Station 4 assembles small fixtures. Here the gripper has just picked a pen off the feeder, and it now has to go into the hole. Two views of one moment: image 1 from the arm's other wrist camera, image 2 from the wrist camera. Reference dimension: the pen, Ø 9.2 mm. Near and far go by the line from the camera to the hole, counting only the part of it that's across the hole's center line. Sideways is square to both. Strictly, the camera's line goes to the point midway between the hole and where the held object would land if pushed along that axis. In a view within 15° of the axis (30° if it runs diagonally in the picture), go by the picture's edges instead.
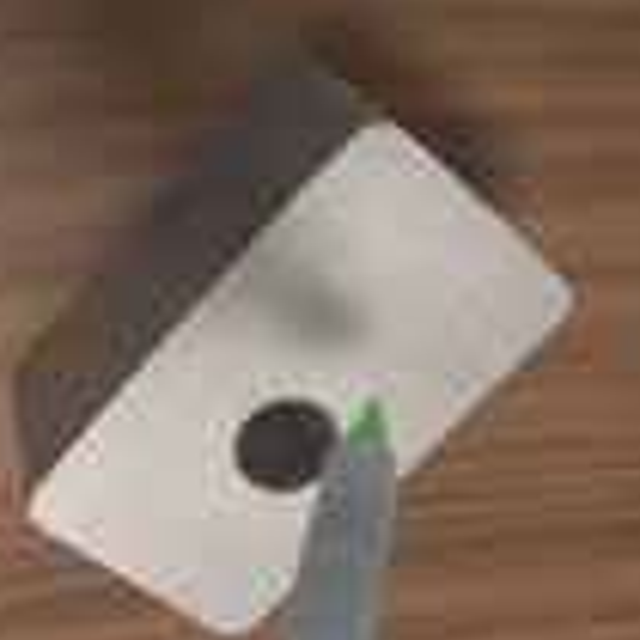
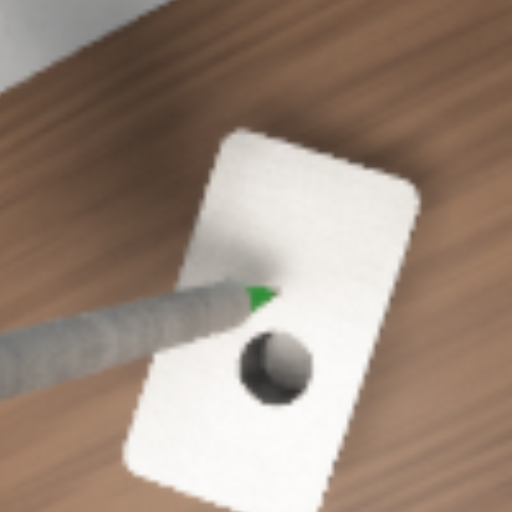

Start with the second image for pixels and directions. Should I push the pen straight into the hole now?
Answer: No. Swing the pen's tail end 20 deg right and 7 deg toward the top of the picture, pivoting on its leading end. Shift the pen 16 mm toward the bottom of the picture. Then slide it straight in.
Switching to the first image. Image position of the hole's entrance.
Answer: [287, 446]
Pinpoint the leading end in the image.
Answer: [375, 401]
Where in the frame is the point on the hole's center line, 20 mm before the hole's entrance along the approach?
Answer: [320, 512]
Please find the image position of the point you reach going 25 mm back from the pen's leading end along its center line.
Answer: [357, 484]
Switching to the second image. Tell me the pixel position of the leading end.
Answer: [278, 291]
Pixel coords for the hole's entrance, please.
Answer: [275, 368]
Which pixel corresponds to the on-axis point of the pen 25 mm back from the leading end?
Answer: [218, 307]
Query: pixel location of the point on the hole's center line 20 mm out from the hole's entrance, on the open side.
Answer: [264, 374]
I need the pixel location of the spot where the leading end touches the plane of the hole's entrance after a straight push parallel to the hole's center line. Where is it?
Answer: [286, 291]
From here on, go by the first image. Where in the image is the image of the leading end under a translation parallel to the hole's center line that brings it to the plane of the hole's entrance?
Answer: [347, 358]
